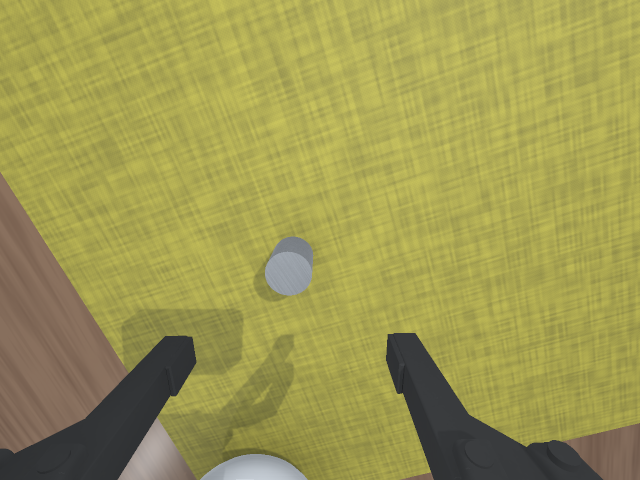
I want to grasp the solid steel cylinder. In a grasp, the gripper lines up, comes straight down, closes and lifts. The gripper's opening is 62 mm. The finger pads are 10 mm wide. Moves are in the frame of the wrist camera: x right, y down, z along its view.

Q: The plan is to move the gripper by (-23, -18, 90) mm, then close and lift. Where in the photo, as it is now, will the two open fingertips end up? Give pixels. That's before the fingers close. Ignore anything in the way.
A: (221, 267) and (317, 265)

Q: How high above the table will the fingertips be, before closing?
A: 18 mm

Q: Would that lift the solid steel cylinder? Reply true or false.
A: true

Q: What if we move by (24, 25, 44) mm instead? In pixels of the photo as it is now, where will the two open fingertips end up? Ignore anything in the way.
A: (285, 364) and (414, 363)

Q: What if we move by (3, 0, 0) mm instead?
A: (202, 349) and (394, 346)

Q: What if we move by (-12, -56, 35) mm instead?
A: (204, 193) and (341, 191)

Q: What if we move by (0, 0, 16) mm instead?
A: (214, 332) and (376, 330)

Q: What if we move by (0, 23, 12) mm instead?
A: (209, 399) and (378, 397)

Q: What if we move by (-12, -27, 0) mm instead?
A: (158, 265) and (349, 262)

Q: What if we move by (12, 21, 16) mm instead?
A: (246, 386) and (408, 384)

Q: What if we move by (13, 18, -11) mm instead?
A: (223, 425) and (440, 423)
